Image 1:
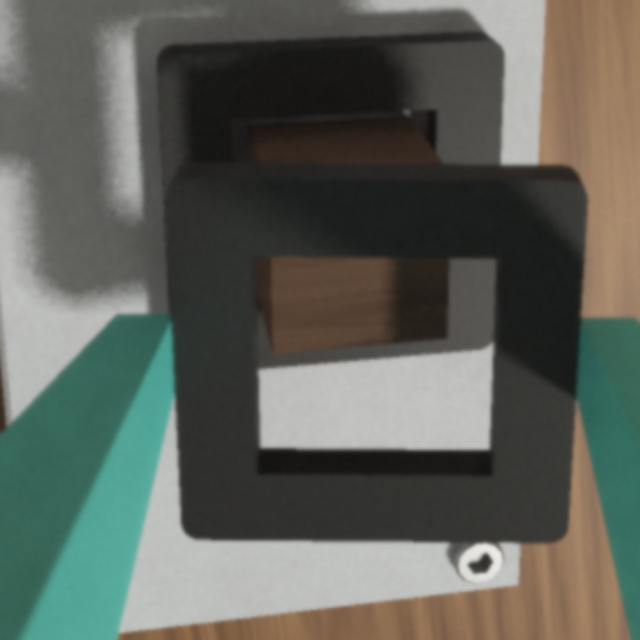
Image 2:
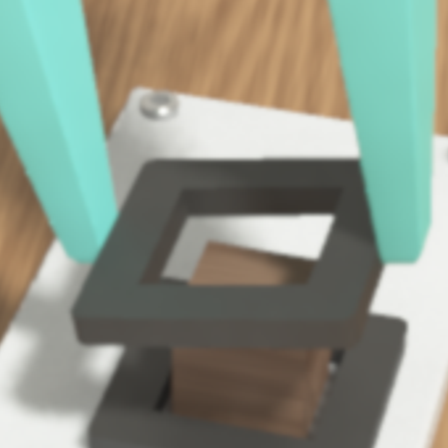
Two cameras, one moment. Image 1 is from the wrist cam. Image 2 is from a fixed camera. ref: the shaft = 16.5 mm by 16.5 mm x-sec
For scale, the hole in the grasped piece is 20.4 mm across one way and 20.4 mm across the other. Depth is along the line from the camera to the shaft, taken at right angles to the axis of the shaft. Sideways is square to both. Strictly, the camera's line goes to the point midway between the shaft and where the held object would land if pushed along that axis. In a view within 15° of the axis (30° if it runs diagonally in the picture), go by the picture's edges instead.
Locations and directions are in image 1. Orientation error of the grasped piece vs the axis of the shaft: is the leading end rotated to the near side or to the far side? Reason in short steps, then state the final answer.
Leading end at (375, 346)
10 mm back along its center line: (375, 404)
If it were straight, that would be at (400, 403)
The difference has a component of 8.1 px to the near side
At about 10.83 px/mm, that's 8.1 / 10.83 = 0.7 mm
Its tail end leans asin(0.7 / 10) = 4° that way, so its leading end points to the far side
So: Far side

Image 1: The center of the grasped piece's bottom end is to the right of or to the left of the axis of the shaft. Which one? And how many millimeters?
Left, 1.8 mm

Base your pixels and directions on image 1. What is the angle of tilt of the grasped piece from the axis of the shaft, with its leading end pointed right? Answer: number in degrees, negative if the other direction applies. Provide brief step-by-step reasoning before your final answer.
Leading end at (375, 346)
10 mm back along its center line: (375, 404)
If it were straight, that would be at (400, 403)
The difference has a component of 23.0 px left
At about 12.56 px/mm, that's 23.0 / 12.56 = 1.8 mm
Its tail end leans asin(1.8 / 10) = 10° that way, so its leading end points right
So: +10

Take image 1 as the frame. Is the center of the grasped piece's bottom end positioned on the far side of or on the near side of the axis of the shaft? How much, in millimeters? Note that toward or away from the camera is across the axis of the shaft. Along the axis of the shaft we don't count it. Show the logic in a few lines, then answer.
Image 1: leading end at (375, 346), shaft at (361, 264)
Image 2: leading end at (248, 264), shaft at (256, 289)
Let g be the gap along the axis, d the offset away from image 1's camera, and s the offset to the right in image 1
s ≈ -1.8 mm
In image 1 it looks 6.9 mm out along the axis: 0.44 g + 0.9 d + 0.02 s = 6.9
In image 2 it looks 2.9 mm out along the axis: 0.8 g - 0.59 d + 0.1 s = 2.9
Solving: g = 7.0 mm, d = 4.3 mm
So: Far side, 4.3 mm

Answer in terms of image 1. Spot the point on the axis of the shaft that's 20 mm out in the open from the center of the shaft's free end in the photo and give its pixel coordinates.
(409, 368)

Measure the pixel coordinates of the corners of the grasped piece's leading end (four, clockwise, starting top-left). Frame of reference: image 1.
(172, 161), (581, 163), (561, 515), (188, 512)

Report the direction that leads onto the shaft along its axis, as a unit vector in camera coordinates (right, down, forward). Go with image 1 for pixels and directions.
[-0.19, -0.31, 0.93]

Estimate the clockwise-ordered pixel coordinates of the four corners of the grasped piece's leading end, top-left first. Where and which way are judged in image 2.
(151, 187), (414, 185), (357, 351), (73, 347)

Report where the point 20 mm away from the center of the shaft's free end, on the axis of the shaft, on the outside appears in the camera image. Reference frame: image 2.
(262, 152)

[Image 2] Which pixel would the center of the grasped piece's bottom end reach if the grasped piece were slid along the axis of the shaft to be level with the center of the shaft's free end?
(246, 311)

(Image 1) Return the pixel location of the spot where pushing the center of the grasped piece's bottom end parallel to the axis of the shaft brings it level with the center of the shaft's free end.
(360, 311)

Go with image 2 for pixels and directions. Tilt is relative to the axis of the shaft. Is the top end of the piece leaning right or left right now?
Left

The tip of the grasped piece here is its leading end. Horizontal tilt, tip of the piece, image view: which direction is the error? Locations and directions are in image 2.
Right
